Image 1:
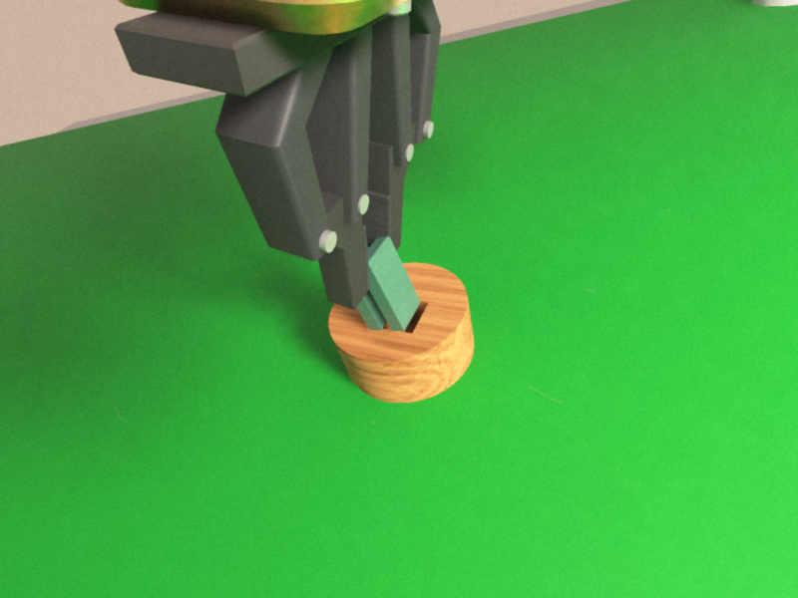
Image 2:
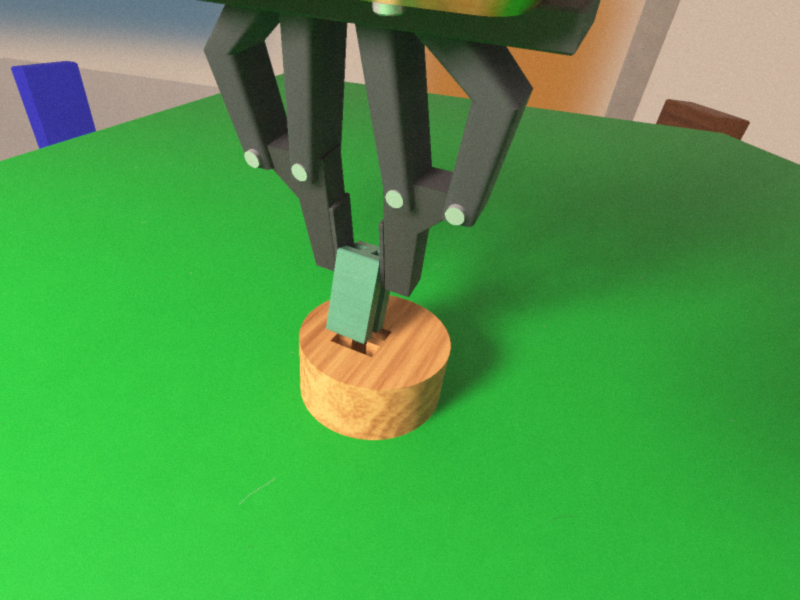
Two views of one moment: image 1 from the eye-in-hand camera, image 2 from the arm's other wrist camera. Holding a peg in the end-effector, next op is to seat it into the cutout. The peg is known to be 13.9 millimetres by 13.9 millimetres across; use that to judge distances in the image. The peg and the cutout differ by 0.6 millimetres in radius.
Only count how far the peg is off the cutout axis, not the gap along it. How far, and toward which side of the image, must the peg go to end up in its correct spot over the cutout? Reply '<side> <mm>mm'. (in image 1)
right 1.9mm
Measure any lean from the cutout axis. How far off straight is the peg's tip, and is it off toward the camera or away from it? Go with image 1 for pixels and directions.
7°, toward the camera
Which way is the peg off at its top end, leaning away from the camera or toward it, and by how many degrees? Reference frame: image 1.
Away from the camera, 7°
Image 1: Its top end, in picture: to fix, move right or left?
right
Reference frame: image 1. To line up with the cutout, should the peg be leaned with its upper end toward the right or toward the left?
Its upper end should be leaned toward the right.
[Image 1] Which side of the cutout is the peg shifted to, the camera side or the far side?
The camera side, 2.1 mm.
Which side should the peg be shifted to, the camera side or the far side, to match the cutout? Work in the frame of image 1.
The far side, 2.1 mm.
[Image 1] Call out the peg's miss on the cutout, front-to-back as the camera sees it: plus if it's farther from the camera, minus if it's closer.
-2.1 mm
